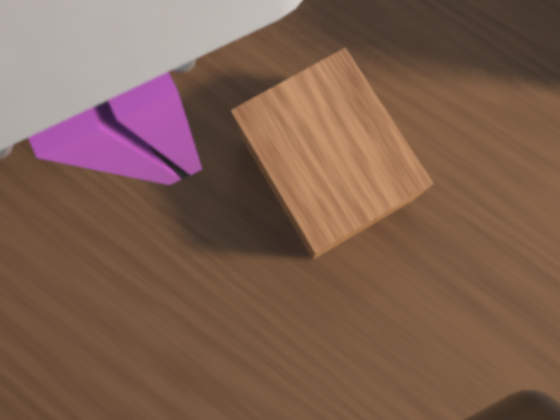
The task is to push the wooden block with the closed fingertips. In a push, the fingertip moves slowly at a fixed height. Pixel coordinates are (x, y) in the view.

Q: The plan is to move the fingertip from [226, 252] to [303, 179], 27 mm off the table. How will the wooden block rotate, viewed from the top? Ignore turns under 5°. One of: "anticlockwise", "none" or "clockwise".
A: none
